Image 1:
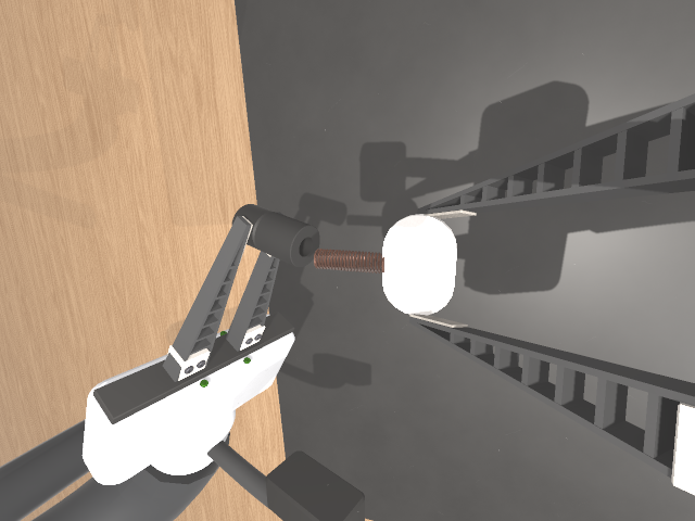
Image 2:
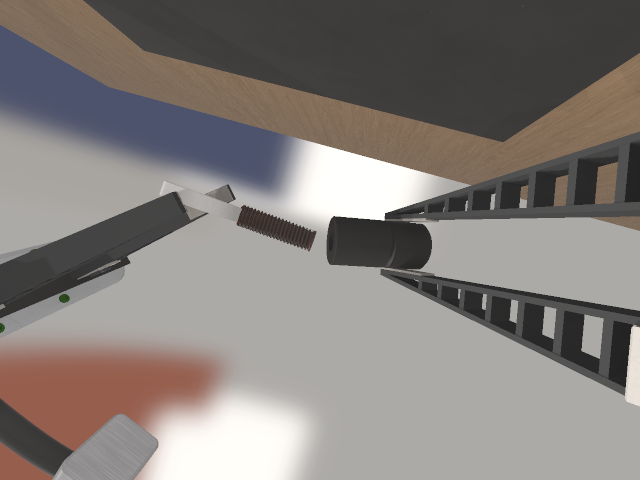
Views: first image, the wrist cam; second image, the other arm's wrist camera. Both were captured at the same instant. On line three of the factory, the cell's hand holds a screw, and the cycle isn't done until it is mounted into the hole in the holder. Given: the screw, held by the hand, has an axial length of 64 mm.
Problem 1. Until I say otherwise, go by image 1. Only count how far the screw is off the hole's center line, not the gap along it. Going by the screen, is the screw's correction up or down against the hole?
The correction is up on the screen.

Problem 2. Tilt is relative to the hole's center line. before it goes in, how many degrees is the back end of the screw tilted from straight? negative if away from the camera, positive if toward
-10°

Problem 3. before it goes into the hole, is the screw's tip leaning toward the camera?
yes

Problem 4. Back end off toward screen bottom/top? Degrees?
Toward screen top, 17°
